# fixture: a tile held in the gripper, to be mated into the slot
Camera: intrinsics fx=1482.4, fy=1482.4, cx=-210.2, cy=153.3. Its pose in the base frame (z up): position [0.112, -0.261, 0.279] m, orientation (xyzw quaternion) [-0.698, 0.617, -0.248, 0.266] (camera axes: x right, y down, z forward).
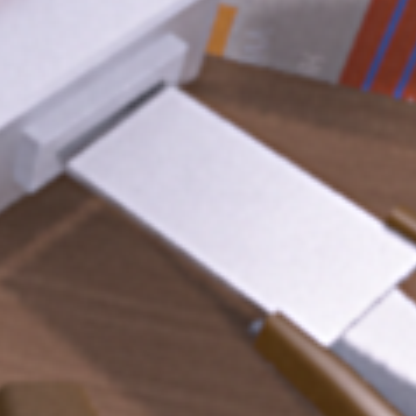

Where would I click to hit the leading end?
[119, 127]
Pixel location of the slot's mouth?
[111, 118]
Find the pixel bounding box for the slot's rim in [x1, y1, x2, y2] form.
[54, 77, 165, 161]
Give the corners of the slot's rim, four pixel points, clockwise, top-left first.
[57, 151], [165, 77], [162, 87], [54, 161]
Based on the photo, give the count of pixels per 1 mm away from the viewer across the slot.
1.7
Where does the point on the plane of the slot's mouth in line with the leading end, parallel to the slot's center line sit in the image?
[111, 121]
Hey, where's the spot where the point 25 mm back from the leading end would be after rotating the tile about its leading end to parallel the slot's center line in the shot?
[208, 193]
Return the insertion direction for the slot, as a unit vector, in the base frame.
[0.69, 0.73, 0.00]
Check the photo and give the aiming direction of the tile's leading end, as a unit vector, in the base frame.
[0.67, 0.74, -0.03]
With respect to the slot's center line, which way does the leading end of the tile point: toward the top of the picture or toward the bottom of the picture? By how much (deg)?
down, 1.8°
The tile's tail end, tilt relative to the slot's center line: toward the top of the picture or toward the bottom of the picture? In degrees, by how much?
up, 1.8°
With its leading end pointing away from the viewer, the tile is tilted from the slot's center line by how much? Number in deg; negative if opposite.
0.8
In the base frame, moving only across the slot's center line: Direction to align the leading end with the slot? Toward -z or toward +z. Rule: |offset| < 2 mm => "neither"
neither
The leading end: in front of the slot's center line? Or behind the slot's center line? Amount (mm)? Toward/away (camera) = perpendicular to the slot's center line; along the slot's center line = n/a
behind, 1.0 mm
